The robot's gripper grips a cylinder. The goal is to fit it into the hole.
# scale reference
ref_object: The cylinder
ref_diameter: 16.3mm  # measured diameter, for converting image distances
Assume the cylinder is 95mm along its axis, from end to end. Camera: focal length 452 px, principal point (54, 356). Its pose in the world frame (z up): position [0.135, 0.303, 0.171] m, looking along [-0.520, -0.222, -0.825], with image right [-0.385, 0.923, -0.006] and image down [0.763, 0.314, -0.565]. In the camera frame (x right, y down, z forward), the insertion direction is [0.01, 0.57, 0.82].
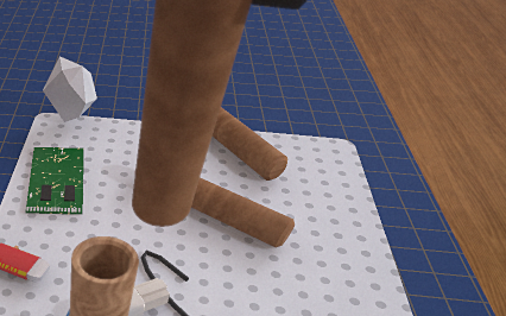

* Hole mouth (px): (105, 258)
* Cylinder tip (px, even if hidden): (160, 208)
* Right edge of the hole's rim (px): (130, 262)
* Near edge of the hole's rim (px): (101, 276)
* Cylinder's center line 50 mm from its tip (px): (199, 17)
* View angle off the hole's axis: 47°
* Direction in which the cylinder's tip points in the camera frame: [0.07, 0.39, 0.92]
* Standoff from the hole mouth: 23 mm
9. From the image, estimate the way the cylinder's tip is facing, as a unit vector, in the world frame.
[-0.21, -0.01, -0.98]
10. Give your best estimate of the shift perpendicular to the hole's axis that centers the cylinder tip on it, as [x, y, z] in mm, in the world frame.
[1.0, -14.0, 0.0]
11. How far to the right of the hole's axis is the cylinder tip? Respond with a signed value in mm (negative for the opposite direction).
14
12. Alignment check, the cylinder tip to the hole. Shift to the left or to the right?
Left
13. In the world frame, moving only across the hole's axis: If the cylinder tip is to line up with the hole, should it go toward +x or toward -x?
+x
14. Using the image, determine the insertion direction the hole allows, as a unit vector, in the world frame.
[0.00, 0.00, -1.00]
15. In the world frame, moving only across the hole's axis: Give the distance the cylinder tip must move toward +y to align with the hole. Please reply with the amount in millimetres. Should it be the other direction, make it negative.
-14
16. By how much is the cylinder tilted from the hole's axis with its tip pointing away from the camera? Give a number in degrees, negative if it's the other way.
12
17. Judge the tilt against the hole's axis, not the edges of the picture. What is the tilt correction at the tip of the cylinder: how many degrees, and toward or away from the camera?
12° toward the camera
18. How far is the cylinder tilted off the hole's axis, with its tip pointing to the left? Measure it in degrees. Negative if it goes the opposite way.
-1
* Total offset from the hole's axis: 14 mm
